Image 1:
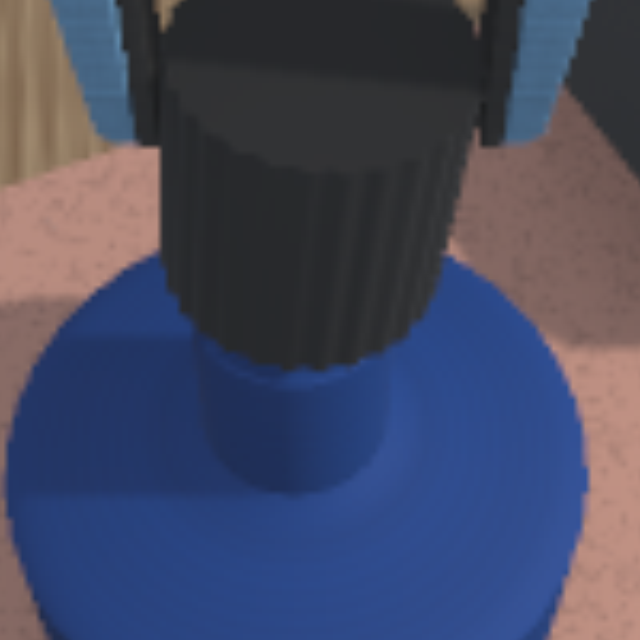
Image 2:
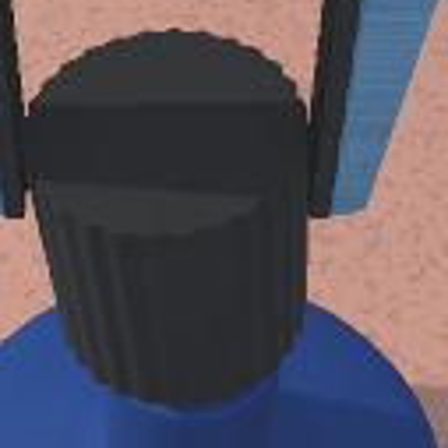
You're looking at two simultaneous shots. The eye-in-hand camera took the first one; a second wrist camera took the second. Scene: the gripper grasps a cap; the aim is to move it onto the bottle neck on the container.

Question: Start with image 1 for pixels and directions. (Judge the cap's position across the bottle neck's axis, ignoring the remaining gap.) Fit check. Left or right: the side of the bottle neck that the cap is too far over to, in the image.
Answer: Right
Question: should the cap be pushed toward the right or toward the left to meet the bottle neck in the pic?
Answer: toward the left
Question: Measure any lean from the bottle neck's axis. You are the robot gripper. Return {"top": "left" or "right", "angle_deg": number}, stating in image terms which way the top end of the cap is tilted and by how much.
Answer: {"top": "right", "angle_deg": 5}
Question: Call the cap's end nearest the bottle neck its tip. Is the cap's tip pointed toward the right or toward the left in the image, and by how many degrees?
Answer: Toward the left, 5°
